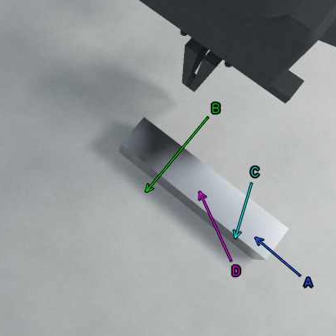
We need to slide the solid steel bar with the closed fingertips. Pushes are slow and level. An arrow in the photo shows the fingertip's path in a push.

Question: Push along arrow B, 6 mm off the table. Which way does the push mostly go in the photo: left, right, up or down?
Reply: down

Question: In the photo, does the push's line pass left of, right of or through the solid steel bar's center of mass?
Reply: Left of it

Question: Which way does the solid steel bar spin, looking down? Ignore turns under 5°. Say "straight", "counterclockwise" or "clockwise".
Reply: counterclockwise
